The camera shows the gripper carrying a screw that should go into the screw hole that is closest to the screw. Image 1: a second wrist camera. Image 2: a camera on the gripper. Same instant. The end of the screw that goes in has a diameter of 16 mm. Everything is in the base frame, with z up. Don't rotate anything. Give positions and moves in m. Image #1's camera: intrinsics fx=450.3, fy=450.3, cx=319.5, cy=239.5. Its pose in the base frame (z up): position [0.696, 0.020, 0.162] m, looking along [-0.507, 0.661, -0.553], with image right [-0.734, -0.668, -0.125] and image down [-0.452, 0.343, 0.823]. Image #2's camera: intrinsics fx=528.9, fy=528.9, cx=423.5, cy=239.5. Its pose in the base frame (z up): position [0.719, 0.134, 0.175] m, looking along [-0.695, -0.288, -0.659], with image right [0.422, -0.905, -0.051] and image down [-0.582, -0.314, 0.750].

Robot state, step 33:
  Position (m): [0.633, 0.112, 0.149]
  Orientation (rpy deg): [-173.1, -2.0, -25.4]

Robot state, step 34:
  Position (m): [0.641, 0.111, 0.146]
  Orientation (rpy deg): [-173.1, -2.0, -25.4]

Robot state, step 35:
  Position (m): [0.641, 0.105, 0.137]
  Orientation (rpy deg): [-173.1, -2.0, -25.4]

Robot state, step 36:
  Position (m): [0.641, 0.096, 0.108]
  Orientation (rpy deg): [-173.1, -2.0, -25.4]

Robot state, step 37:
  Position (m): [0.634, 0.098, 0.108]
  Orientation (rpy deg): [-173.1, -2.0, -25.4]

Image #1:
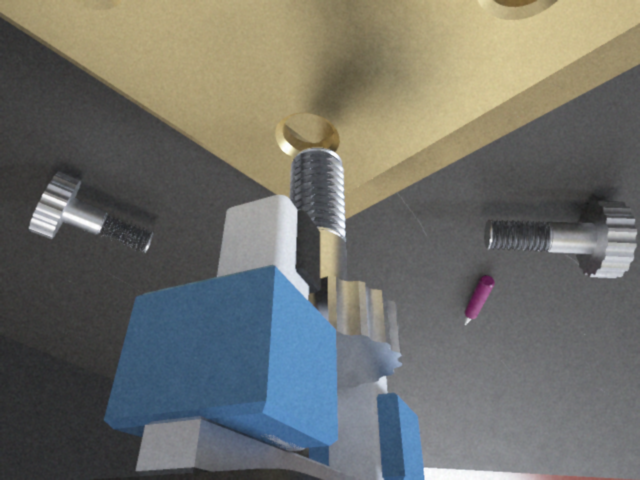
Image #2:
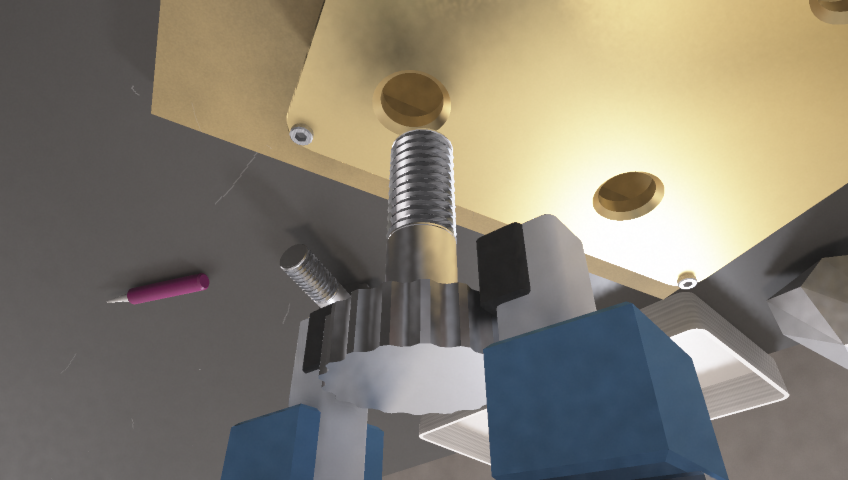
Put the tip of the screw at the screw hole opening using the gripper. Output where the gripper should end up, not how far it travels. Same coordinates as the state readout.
[0.636, 0.103, 0.095]
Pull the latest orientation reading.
[-173.1, -2.0, -25.4]
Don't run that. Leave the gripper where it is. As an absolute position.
[0.634, 0.098, 0.108]
